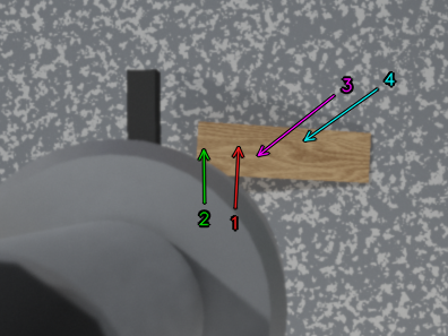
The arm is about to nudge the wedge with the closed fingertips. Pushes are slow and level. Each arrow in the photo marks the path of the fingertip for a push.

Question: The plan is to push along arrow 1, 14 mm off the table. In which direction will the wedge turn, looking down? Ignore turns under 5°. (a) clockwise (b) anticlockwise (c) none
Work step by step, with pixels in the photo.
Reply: The push goes from [235, 208] to [238, 147].
In the photo, it goes mostly up.
The center of mass is at [263, 152].
The push's line passes left of the center of mass.
Pushing up, left of the center of mass, turns it clockwise.
Answer: a
